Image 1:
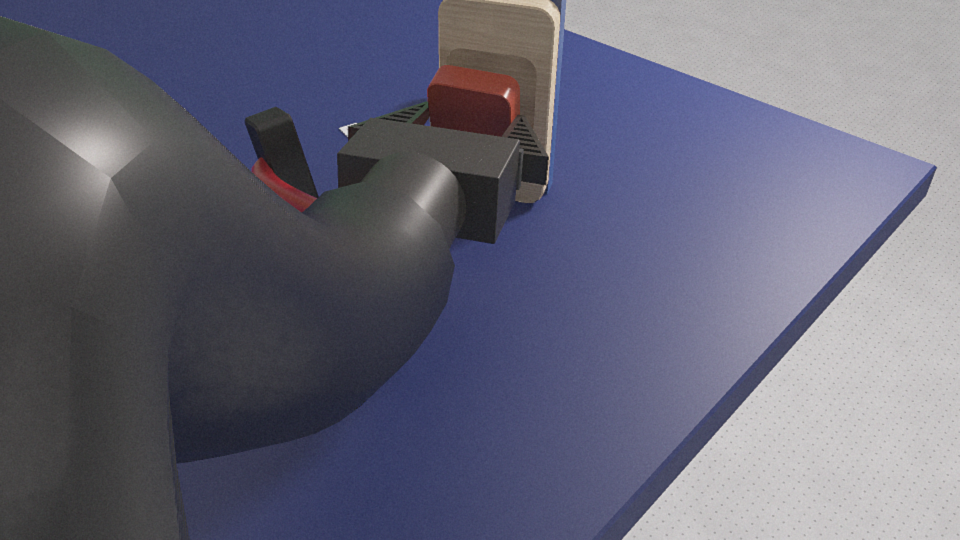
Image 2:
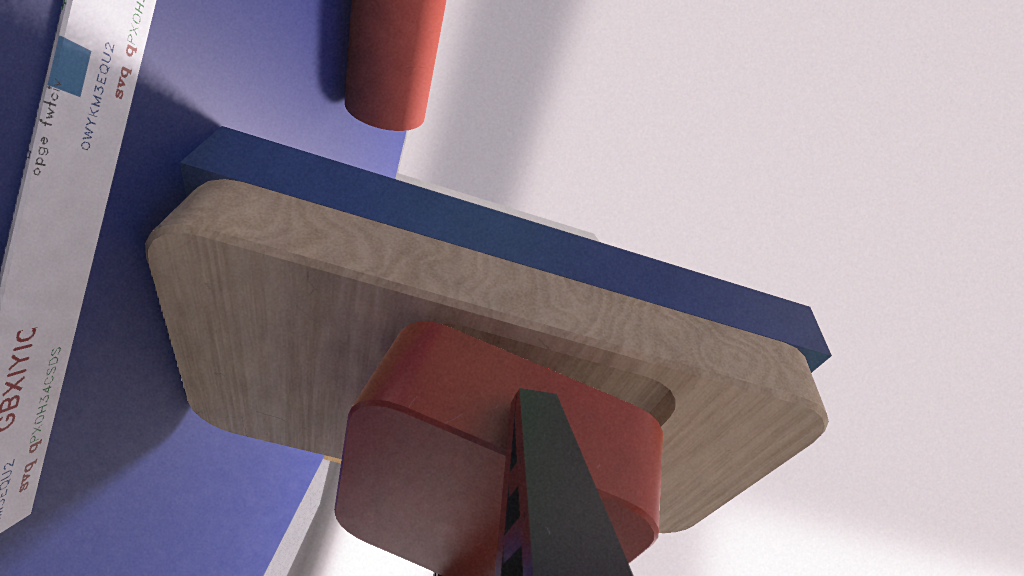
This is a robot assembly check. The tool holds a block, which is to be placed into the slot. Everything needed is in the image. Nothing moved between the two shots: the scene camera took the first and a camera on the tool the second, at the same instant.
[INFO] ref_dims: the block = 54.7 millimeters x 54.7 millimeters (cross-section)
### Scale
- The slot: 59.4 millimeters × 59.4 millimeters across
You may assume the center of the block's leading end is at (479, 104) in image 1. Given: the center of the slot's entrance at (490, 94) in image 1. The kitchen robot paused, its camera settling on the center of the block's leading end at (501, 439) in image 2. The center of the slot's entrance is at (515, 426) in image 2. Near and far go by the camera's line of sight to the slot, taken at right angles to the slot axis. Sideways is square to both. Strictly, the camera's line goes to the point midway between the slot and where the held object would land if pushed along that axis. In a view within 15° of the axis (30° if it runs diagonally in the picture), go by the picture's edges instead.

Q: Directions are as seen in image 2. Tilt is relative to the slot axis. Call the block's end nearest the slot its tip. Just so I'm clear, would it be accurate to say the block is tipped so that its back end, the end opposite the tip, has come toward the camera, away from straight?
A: Yes

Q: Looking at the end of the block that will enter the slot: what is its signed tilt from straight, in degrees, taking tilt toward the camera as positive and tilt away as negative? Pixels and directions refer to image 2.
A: -4°

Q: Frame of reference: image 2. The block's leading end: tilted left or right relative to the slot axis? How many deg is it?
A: Right, 9 deg

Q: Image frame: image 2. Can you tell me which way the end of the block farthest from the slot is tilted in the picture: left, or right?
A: Left

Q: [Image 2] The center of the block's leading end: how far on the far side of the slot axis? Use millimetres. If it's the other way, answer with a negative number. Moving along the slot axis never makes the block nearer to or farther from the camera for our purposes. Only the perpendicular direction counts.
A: -5.8

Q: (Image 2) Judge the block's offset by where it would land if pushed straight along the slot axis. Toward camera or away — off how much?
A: 5.8 mm toward the camera.

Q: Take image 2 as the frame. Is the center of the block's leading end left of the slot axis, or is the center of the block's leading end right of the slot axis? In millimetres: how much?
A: Left, 2.7 mm

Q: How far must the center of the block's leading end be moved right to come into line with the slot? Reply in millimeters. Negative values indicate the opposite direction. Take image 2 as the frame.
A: 2.7
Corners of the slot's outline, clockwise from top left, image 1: (446, 45), (537, 59), (532, 141), (446, 127)
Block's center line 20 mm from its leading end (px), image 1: (469, 123)
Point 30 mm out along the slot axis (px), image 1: (477, 117)
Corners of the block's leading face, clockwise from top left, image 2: (408, 309), (675, 422), (570, 535), (375, 452)
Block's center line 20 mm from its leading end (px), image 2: (472, 526)
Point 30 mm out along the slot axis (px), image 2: (499, 562)
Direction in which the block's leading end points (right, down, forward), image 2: [0.26, -0.60, 0.76]
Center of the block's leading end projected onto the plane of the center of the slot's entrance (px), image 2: (505, 411)
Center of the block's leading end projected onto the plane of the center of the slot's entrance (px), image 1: (482, 99)
